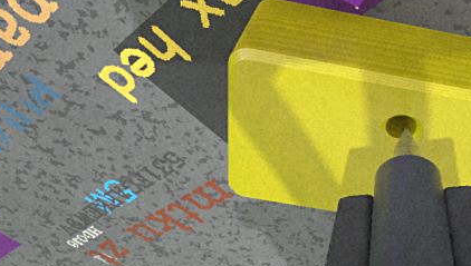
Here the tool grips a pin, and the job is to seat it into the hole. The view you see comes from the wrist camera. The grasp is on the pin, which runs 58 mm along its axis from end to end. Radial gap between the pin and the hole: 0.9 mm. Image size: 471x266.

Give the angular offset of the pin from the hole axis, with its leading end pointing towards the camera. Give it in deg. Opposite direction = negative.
-6
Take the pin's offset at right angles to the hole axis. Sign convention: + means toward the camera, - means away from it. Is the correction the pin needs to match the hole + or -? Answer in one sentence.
The correction is -.
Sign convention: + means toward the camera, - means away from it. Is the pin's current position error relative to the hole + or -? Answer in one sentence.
The error is +.
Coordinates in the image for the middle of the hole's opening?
(401, 130)
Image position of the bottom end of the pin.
(406, 129)
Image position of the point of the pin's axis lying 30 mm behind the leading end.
(409, 224)
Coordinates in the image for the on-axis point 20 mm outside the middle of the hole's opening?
(403, 192)
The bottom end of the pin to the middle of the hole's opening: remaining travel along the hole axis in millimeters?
3.4 mm
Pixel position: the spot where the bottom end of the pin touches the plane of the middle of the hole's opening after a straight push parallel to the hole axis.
(405, 120)
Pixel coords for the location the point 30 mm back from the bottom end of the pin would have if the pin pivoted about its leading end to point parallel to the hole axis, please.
(411, 236)
